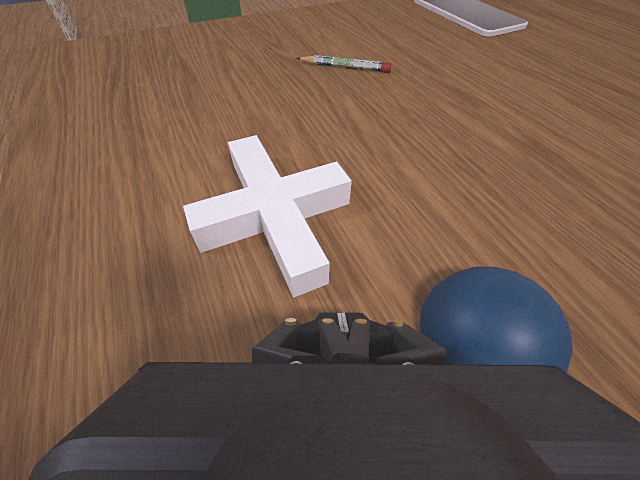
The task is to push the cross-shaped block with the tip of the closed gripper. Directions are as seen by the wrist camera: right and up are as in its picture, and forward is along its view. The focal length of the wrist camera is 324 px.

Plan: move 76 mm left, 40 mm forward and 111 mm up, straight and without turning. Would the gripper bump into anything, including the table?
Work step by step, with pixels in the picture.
Path of the gripper's tip: [340, 336] to [208, 130]
Height above the table: 14 mm to 51 mm
After 40 mm, a finger hits the cross-shaped block at [290, 277].
Answer: Yes

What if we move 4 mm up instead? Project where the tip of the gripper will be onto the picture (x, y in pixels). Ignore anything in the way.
[340, 327]
